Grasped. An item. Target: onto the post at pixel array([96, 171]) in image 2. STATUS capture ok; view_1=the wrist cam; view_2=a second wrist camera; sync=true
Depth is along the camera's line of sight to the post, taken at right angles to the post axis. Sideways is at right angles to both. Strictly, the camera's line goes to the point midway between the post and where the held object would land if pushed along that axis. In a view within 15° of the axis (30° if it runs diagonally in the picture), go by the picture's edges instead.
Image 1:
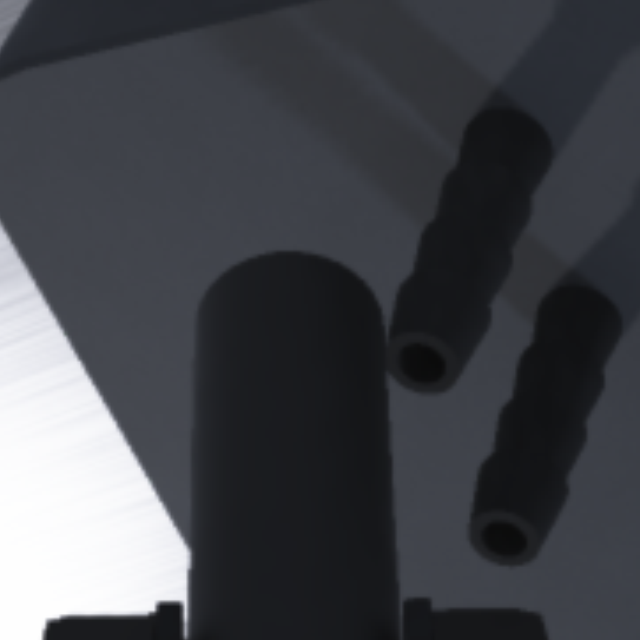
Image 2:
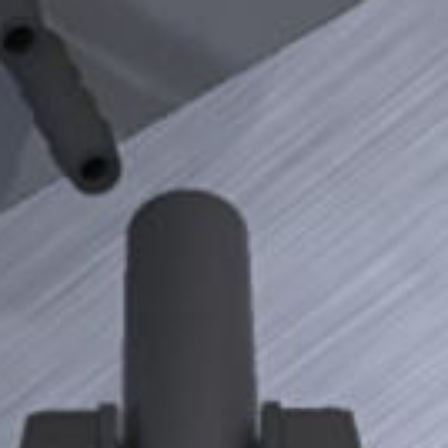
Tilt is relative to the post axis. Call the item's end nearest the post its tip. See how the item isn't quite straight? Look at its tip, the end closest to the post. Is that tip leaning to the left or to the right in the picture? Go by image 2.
Right
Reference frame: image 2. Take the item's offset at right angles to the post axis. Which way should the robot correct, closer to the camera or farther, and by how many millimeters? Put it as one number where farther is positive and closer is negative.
-8.3 mm
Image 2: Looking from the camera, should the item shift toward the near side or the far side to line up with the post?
Near side
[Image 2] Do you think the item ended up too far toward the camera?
No
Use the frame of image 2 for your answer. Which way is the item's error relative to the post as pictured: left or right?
Right
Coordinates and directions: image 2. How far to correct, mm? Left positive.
4.8 mm
